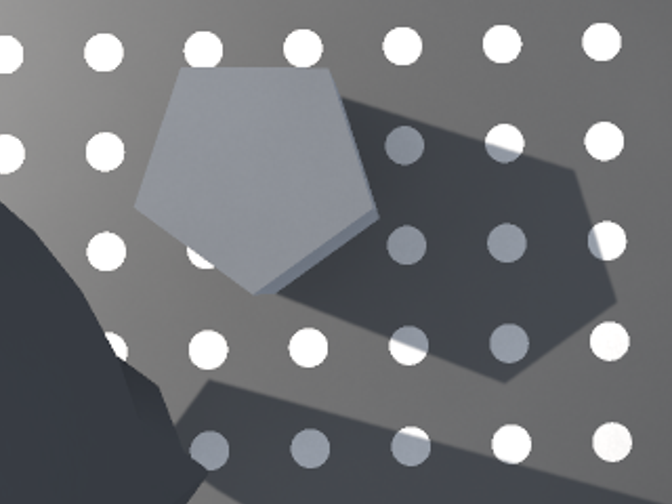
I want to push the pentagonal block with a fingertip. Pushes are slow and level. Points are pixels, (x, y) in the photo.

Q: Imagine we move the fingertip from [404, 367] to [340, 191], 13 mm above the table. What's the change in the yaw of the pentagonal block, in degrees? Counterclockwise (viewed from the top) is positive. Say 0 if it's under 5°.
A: 19
